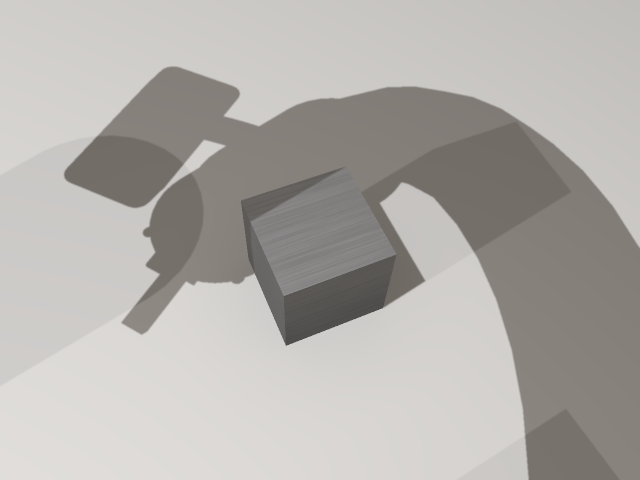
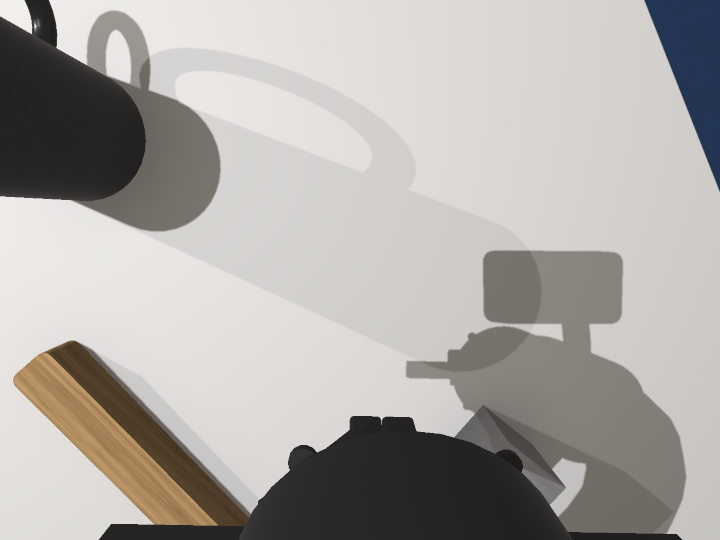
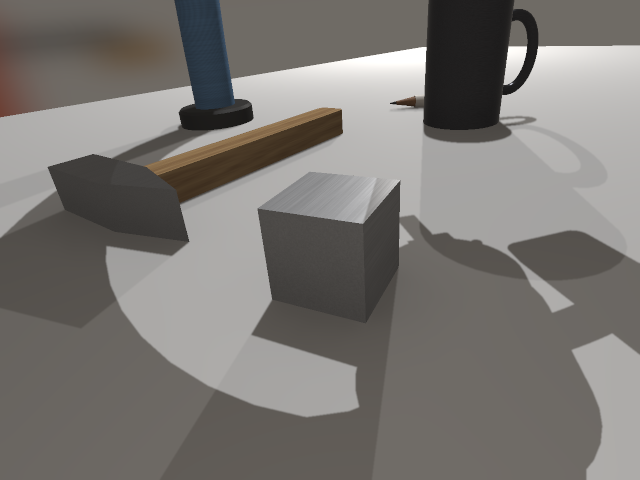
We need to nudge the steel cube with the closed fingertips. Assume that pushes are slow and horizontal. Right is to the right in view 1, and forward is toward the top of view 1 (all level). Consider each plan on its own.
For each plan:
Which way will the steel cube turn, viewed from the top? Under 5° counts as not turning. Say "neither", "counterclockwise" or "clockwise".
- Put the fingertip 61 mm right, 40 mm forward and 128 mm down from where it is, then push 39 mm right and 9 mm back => clockwise
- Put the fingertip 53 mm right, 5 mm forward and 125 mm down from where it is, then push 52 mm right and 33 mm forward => clockwise
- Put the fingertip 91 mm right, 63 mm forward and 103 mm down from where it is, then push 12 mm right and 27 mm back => counterclockwise
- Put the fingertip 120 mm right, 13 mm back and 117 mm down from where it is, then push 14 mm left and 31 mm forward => clockwise
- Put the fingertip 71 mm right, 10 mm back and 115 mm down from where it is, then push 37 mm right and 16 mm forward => counterclockwise
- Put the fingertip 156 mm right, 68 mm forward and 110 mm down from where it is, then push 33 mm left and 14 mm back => counterclockwise
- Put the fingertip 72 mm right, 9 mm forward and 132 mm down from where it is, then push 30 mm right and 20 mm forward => clockwise
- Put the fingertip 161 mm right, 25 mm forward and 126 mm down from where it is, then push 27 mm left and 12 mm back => clockwise
